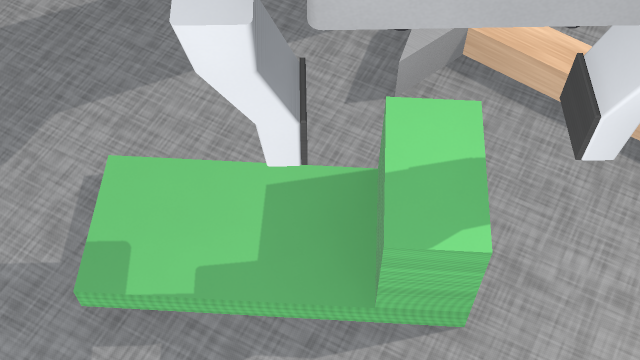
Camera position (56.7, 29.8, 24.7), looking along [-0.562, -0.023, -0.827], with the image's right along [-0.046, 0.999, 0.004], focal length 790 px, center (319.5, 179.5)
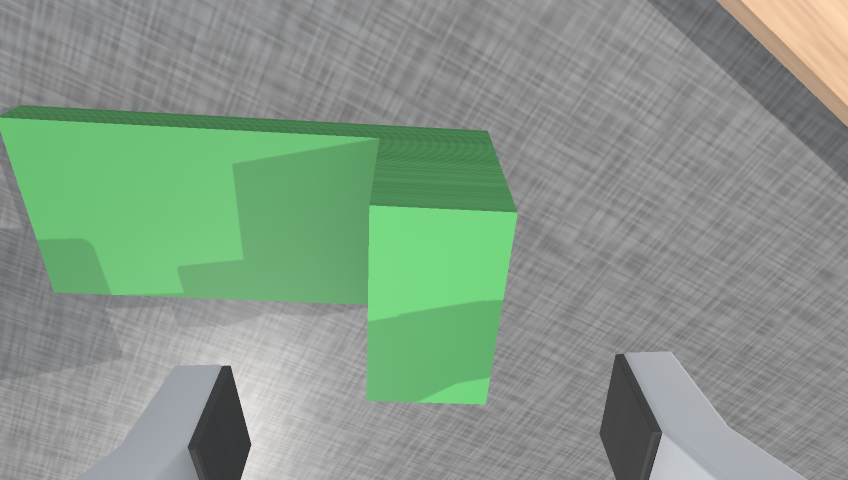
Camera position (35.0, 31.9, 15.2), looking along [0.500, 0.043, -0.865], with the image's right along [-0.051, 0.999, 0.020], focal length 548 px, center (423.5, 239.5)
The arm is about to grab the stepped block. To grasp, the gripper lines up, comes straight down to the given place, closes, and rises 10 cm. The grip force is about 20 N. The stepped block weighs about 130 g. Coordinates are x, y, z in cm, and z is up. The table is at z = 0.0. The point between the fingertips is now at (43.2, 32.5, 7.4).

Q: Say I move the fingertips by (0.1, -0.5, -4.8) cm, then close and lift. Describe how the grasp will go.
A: It's held firmly, and lifts cleanly.

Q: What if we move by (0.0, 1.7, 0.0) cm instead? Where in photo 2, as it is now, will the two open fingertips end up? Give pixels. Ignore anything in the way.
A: (328, 407) and (690, 397)

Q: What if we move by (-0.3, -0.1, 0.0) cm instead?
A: (233, 393) and (603, 382)

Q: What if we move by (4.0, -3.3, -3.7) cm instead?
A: (175, 405) and (424, 398)

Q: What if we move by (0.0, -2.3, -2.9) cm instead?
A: (175, 312) and (474, 303)

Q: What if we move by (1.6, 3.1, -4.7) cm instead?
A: (402, 322) and (651, 315)

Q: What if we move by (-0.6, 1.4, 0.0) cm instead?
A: (311, 386) and (682, 375)

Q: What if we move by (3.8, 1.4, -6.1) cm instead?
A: (347, 349) and (565, 342)
